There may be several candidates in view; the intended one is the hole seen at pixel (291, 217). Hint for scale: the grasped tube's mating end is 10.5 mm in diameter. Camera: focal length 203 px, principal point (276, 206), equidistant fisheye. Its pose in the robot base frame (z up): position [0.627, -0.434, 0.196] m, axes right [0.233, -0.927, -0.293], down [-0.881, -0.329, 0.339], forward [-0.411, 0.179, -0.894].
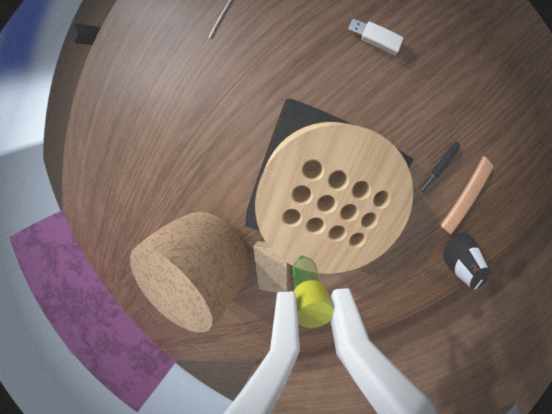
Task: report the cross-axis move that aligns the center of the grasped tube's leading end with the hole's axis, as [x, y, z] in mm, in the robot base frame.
[3.7, 5.7, 1.6]
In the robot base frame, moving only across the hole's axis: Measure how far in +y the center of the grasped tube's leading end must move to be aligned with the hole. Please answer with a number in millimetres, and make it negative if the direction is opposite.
+6
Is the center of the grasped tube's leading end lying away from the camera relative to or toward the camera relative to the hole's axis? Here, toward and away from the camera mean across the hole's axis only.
away
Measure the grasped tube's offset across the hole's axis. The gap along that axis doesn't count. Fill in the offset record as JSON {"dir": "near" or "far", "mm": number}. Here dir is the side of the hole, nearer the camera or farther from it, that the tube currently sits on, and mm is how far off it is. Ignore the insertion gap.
{"dir": "far", "mm": 5}
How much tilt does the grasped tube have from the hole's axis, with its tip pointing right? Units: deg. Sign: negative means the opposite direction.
-4
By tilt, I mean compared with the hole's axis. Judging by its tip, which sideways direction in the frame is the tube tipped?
Left
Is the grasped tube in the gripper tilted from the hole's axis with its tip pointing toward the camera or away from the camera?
away
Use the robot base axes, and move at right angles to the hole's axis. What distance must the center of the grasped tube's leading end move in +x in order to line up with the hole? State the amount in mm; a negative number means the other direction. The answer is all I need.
+4
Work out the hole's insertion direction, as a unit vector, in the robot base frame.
[0.03, 0.25, -0.97]
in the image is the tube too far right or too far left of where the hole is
too far right
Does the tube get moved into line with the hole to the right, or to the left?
left
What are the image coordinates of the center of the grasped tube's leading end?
(301, 257)
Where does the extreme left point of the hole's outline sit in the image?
(282, 218)
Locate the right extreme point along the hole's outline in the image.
(301, 217)
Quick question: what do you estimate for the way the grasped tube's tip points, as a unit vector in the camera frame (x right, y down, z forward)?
[0.00, -0.27, 0.96]
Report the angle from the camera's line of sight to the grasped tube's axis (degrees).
31°
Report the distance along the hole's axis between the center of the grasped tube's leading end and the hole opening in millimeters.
31 mm
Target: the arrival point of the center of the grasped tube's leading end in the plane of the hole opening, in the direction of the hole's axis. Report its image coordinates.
(299, 225)
